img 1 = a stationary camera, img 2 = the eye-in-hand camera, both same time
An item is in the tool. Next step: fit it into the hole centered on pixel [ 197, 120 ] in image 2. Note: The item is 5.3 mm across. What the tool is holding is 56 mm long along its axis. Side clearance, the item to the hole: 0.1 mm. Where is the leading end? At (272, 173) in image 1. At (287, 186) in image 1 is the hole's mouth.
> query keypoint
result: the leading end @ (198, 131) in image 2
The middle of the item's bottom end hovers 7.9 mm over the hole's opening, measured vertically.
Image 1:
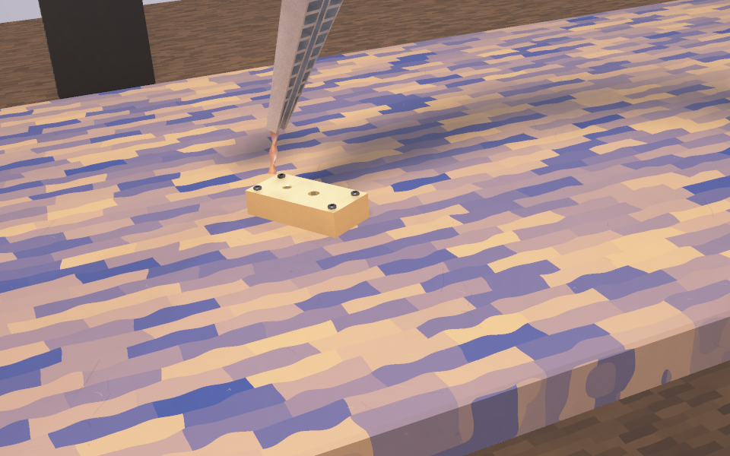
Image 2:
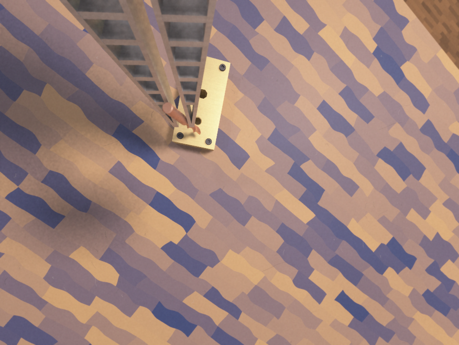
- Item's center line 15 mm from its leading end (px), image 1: (273, 150)
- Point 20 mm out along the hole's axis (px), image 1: (284, 156)
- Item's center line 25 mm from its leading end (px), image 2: (187, 123)
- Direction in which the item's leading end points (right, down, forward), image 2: [0.10, -0.02, 0.99]
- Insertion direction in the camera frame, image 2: [-0.13, -0.07, 0.99]
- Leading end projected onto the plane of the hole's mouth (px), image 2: (198, 133)
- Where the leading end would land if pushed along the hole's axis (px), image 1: (273, 185)
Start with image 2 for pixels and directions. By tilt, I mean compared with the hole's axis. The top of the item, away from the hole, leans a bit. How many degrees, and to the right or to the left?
13° to the left
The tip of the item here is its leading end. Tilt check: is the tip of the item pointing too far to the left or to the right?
right
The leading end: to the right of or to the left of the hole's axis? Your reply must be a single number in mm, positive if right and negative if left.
0.7
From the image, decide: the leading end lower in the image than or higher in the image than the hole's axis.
Lower
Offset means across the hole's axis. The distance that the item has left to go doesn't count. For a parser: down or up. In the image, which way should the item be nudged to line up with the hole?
up
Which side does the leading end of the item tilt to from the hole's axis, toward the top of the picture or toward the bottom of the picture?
Down
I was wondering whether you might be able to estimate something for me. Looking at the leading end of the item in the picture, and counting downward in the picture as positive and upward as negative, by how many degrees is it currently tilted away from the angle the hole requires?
+3°
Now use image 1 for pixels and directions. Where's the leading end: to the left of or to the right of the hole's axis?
Left
